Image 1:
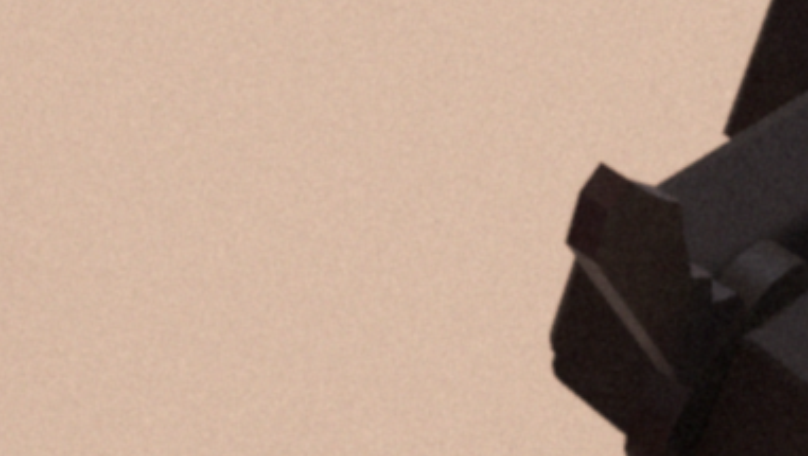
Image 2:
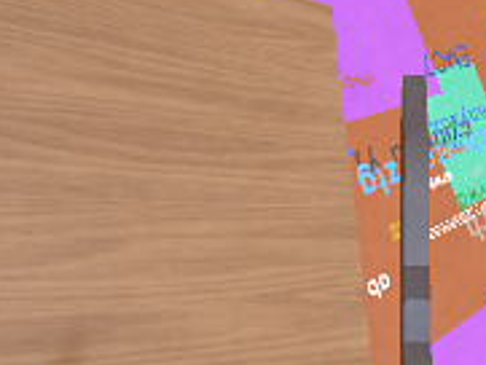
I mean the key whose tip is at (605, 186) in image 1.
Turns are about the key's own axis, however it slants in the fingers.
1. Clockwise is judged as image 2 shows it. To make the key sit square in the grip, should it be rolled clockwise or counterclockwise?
Counterclockwise
